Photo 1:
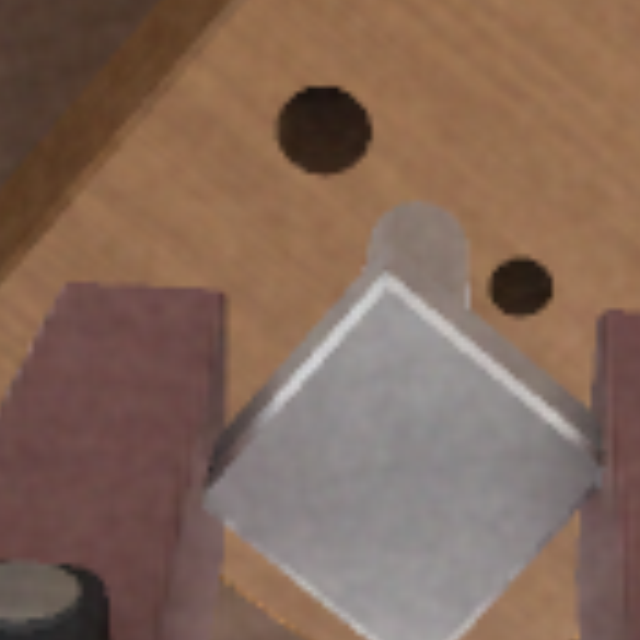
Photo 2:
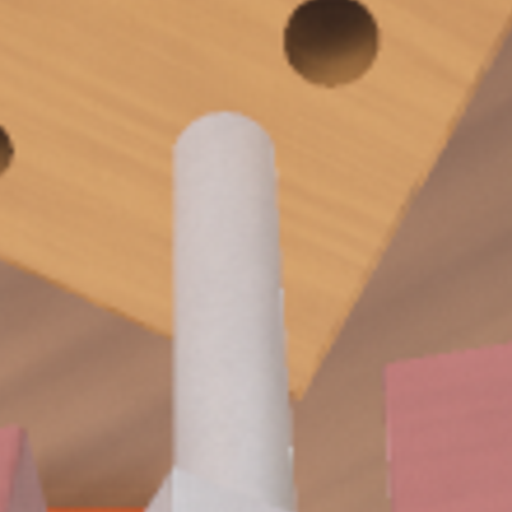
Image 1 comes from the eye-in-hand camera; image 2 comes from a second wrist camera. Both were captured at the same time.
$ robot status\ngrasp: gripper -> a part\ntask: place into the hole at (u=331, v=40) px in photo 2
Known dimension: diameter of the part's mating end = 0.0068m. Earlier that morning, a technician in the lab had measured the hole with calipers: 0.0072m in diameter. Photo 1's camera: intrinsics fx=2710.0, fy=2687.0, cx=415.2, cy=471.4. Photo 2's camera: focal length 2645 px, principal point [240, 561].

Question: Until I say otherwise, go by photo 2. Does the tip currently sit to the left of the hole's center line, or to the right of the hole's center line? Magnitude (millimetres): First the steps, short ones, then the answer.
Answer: Tip at [224, 157], hole at [331, 40]
Gap along the axis ≈ 22.3 mm
Pushed straight in, it lands at [231, 59]
Its miss has a component of 99.0 px left
Scale that way ≈ 13.42 px/mm
Offset = 99.0 / 13.42 = 7.4 mm
=> Left, 7.4 mm
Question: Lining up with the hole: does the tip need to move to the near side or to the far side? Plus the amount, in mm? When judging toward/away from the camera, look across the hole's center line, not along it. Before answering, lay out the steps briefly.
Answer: Photo 2: tip at [224, 157], hole at [331, 40]
Photo 1: tip at [418, 250], hole at [323, 130]
Let g be the gap along the axis, d the offset away from photo 2's camera, and s the offset to the right in photo 2
s ≈ -7.4 mm
In photo 2 it looks 7.4 mm out along the axis: 0.28 g + 0.96 d + 0.06 s = 7.4
In photo 1 it looks 7.1 mm out along the axis: 0.35 g - 0.93 d - 0.09 s = 7.1
Solving: g = 22.6 mm, d = 1.6 mm
=> Near side, 1.6 mm
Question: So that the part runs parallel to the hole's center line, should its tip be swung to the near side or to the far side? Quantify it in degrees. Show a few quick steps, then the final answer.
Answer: Tip at [224, 157]
30 mm back along its center line: [231, 417]
If it were straight, that would be at [210, 330]
The difference has a component of 90.9 px to the far side
At about 15.9 px/mm, that's 90.9 / 15.9 = 5.7 mm
Its rear end leans asin(5.7 / 30) = 11° that way, so its tip points to the near side
=> Far side, 11°
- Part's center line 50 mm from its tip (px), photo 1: [405, 452]
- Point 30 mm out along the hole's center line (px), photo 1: [300, 291]
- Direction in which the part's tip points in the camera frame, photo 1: [0.01, -0.28, 0.96]
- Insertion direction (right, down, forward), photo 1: [0.02, -0.46, 0.89]
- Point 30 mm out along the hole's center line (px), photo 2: [336, 176]
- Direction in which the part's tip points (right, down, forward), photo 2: [-0.02, -0.63, 0.78]
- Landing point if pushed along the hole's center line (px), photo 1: [423, 135]
